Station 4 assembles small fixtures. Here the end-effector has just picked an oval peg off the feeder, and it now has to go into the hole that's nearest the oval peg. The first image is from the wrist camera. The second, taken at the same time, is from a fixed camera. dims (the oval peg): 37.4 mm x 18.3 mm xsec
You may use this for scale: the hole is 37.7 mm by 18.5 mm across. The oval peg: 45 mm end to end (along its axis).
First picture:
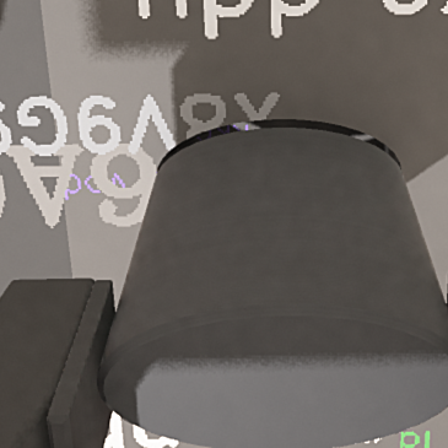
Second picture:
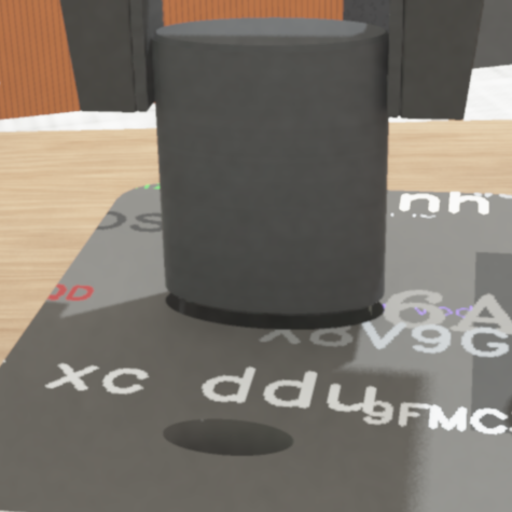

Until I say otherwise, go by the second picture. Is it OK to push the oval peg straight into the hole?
Yes. It's lined up and straight, so push it straight in.
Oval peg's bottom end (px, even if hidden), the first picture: (279, 181)
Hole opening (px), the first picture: (279, 174)
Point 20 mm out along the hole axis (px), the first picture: (280, 243)
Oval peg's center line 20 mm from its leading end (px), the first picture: (280, 251)
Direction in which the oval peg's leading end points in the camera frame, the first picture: [-0.02, -0.34, 0.94]
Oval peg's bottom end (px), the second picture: (272, 292)
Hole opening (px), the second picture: (273, 303)
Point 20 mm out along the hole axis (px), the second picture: (271, 195)
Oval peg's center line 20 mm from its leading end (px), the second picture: (271, 182)
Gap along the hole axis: 2.1 mm
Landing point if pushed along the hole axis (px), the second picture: (273, 303)
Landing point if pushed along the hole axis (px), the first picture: (279, 174)
